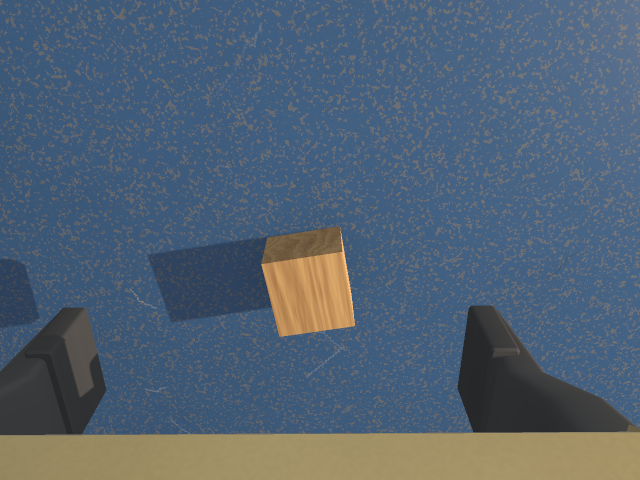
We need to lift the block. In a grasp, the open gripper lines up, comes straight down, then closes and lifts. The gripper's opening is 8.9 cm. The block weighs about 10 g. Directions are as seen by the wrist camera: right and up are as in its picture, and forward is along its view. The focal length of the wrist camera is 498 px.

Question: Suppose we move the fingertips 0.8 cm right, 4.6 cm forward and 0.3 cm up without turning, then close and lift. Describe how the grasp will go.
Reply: The fingers miss it, and close on air.
